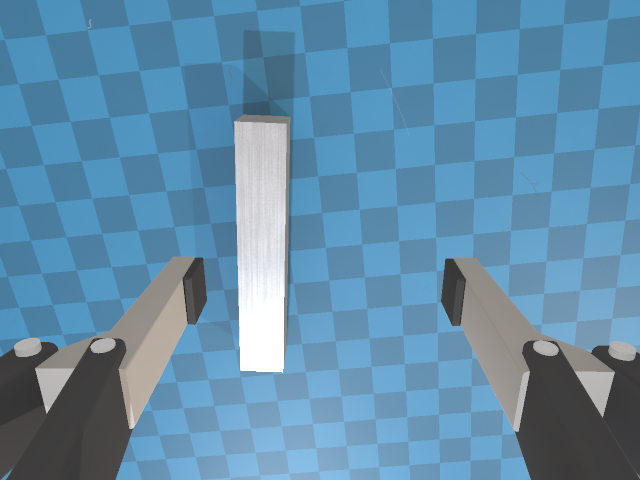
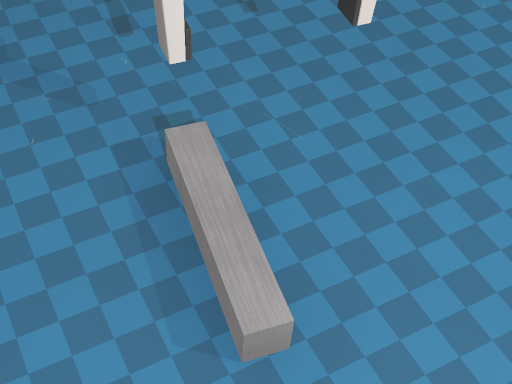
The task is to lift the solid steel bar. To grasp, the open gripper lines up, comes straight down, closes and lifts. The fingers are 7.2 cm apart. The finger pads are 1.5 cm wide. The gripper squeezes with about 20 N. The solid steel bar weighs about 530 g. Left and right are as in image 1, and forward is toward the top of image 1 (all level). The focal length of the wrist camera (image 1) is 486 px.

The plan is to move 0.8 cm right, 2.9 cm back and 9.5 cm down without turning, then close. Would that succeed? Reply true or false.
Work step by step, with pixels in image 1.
Open fingertips: (268, 249) and (410, 249)
Their height above the table: 0.6 cm
Way in: a finger hits the solid steel bar at (263, 276).
Answer: false
